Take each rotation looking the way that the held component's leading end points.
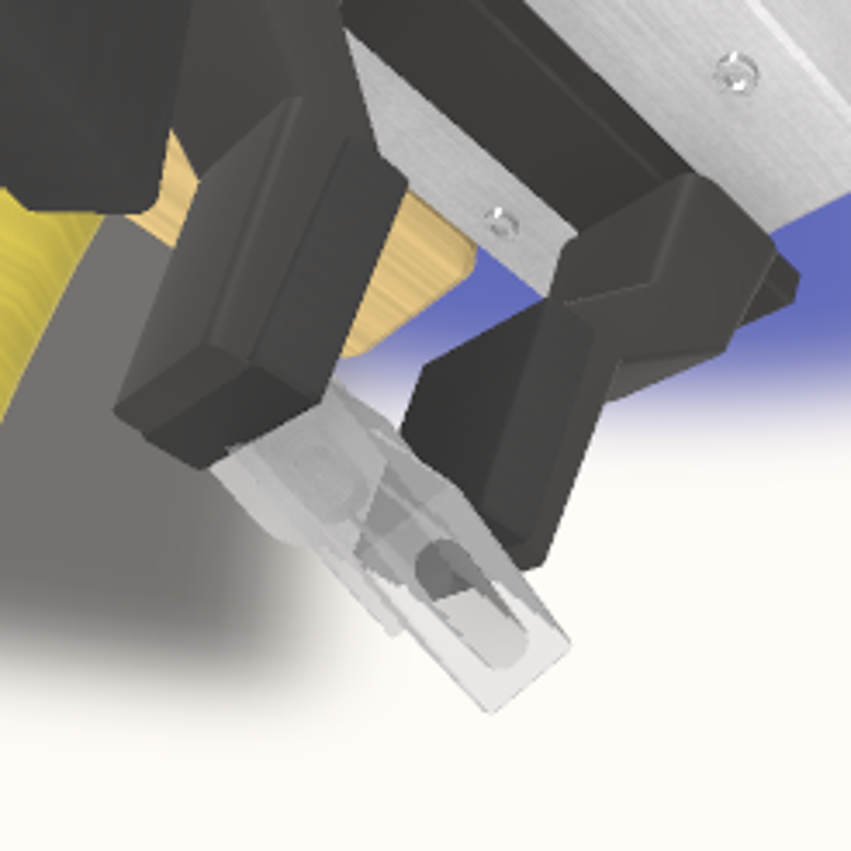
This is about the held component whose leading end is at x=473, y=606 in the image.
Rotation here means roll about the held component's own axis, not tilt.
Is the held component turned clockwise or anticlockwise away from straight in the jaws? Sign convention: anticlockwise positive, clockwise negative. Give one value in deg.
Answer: 19
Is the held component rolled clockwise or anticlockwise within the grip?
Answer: anticlockwise
